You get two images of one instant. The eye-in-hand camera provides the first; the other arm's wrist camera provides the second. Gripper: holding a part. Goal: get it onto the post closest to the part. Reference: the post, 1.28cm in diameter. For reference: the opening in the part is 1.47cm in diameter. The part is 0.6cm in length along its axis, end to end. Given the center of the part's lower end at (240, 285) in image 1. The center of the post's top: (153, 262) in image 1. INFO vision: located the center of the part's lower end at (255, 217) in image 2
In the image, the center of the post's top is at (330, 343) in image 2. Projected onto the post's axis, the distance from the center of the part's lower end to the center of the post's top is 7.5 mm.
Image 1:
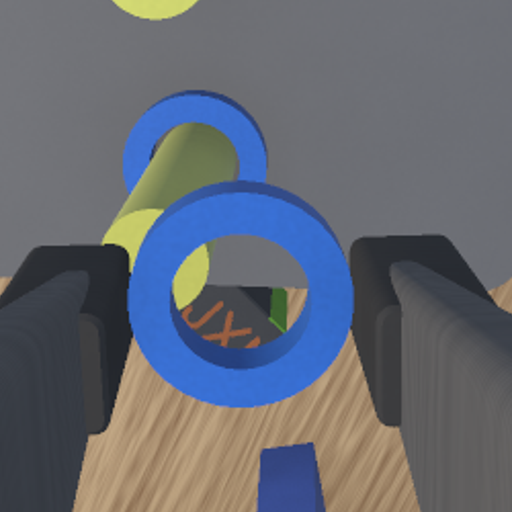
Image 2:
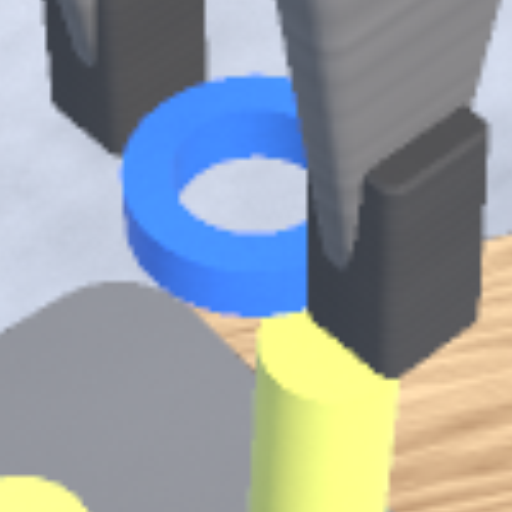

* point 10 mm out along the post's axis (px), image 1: (141, 290)
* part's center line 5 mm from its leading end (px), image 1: (240, 299)
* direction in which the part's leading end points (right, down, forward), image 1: [0.01, -0.25, 0.97]
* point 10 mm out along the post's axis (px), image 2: (335, 272)
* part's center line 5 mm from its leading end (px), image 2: (254, 179)
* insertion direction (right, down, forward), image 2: [0.04, 0.70, 0.72]
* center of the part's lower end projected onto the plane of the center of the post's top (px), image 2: (253, 271)
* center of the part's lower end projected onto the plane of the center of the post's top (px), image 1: (243, 264)
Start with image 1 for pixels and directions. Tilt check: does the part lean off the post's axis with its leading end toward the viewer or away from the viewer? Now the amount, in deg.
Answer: away, 2°
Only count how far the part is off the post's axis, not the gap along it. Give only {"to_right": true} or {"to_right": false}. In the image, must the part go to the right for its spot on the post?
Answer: {"to_right": false}
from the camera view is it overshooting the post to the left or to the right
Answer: to the right
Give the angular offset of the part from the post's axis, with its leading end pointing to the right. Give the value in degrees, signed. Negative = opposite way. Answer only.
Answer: -3
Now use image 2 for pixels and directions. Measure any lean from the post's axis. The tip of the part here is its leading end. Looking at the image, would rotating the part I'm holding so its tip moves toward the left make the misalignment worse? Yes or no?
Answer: No
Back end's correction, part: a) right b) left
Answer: a
